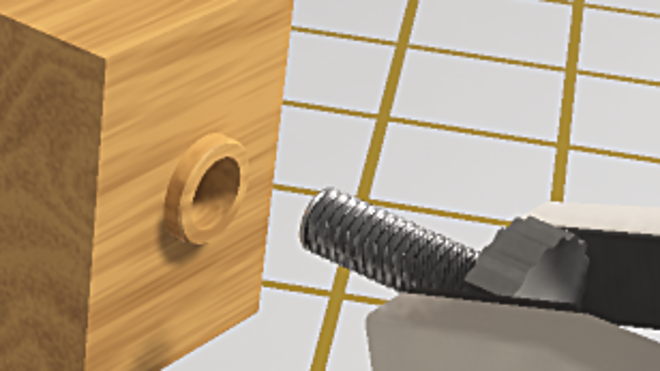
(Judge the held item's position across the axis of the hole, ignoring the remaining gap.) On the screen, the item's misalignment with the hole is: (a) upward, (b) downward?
(a) upward

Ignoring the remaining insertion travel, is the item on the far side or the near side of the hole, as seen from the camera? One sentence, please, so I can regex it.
It is on the near side.

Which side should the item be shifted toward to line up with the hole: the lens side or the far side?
the far side

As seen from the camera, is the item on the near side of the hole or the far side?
near
